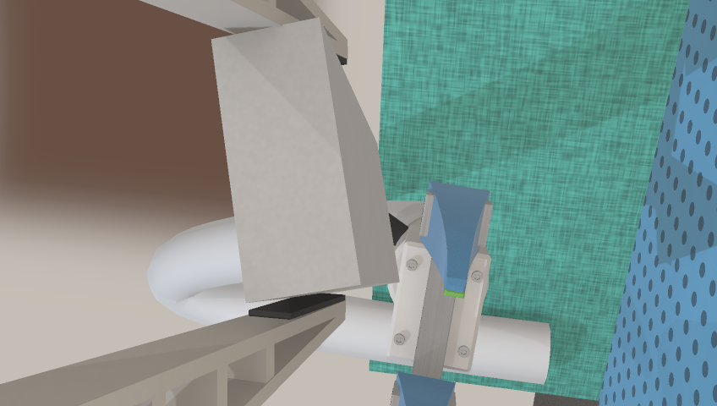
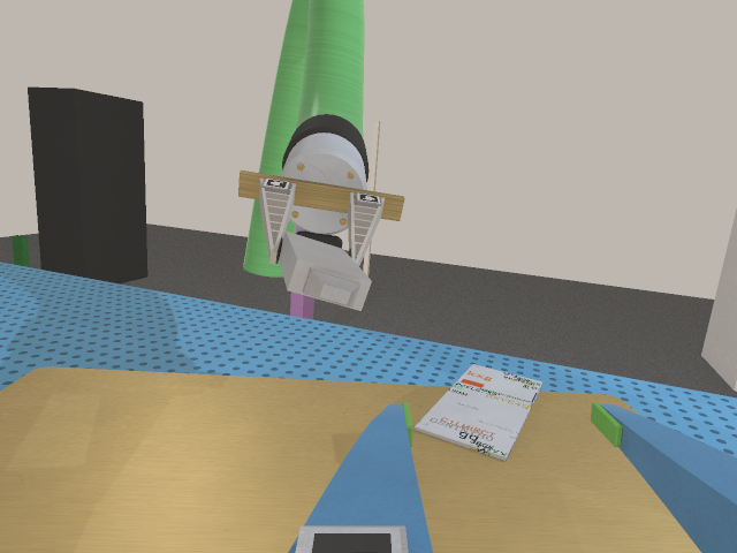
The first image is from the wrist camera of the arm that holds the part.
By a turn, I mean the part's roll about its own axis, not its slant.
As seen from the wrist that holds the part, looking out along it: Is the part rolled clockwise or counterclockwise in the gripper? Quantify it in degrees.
10° counterclockwise
